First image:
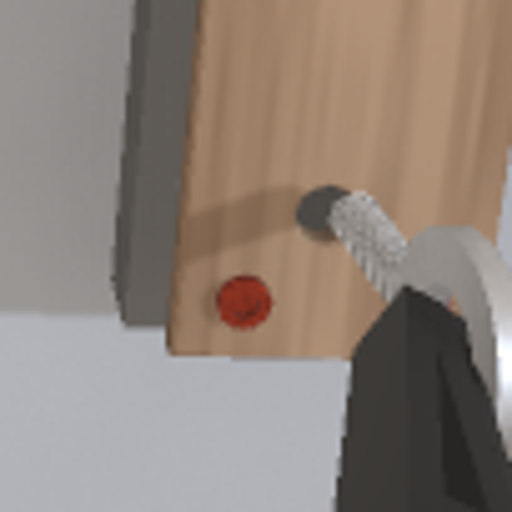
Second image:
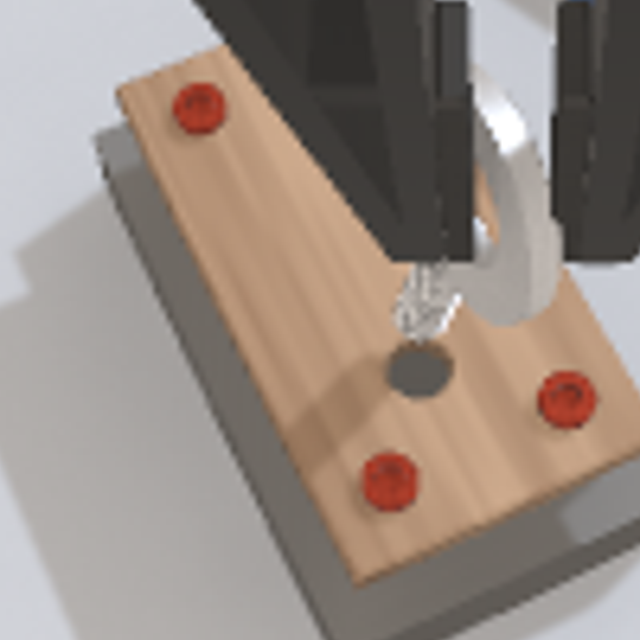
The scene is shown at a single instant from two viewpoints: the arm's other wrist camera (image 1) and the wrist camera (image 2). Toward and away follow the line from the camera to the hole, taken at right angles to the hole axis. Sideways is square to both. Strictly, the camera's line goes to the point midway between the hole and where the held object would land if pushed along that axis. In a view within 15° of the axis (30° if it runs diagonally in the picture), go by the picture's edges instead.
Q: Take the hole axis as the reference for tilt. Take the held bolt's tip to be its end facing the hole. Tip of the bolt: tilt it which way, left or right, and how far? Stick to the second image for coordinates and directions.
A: 10° to the right
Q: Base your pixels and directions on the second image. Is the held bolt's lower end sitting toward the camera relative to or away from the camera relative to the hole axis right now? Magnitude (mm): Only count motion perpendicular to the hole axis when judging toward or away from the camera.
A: away, 2.3 mm
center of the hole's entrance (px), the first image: (327, 216)
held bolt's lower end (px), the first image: (352, 213)
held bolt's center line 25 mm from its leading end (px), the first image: (486, 391)
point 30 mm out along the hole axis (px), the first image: (419, 401)
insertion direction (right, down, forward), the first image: [-0.05, -0.35, 0.93]
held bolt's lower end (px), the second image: (418, 318)
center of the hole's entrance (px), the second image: (418, 367)
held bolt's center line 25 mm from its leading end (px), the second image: (494, 155)
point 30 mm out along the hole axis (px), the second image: (423, 175)
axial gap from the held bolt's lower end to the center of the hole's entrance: 4.0 mm
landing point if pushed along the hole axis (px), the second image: (417, 340)
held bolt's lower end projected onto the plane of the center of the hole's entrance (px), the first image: (342, 193)
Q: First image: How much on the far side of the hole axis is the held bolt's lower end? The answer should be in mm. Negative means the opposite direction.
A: -1.3
